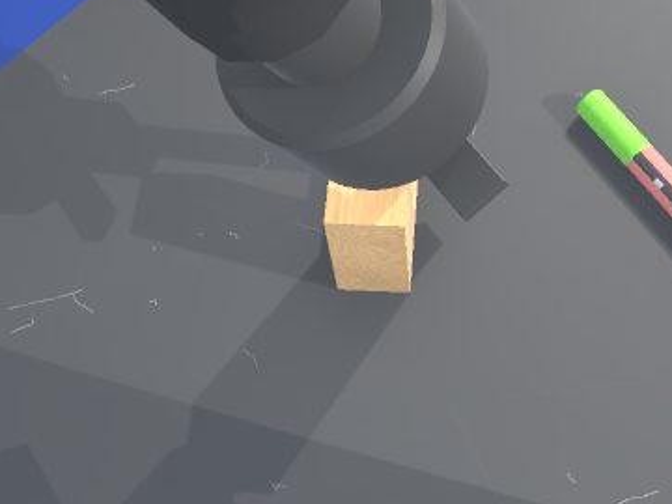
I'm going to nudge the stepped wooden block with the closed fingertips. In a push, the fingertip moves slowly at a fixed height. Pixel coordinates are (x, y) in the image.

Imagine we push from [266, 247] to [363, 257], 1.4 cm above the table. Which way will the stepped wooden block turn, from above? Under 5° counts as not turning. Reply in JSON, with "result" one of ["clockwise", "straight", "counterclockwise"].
{"result": "counterclockwise"}
